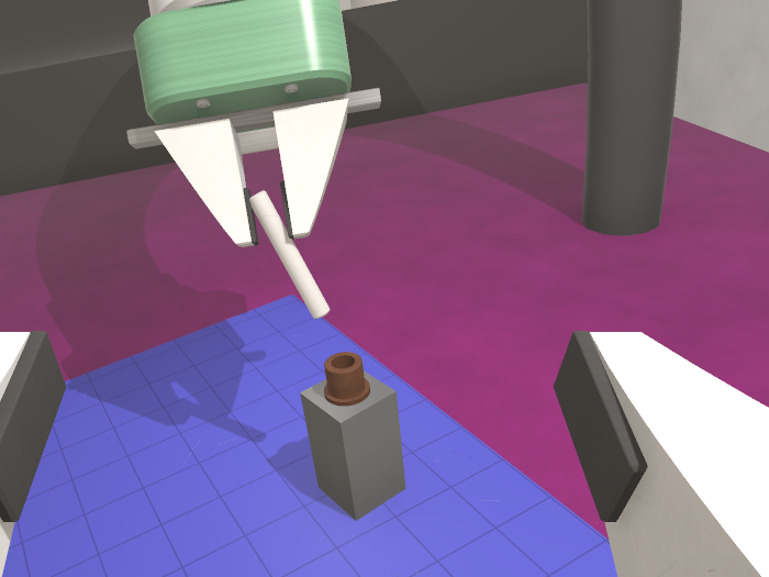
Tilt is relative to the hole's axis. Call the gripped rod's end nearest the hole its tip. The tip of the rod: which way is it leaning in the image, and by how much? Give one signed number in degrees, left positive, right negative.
-19°

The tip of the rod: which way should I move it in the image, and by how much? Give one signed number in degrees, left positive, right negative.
19°

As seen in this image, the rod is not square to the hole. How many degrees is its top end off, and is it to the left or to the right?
19 degrees, to the left

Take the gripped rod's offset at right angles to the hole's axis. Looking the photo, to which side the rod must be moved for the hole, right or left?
Right

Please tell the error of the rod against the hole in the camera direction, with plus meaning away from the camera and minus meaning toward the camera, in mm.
+3.8 mm

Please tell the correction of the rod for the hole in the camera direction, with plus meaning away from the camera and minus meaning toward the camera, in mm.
-3.8 mm

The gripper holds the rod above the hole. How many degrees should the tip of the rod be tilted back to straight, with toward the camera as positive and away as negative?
-15°

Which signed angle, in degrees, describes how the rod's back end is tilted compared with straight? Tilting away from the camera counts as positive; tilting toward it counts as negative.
+15°

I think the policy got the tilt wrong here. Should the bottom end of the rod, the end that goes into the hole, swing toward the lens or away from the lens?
away
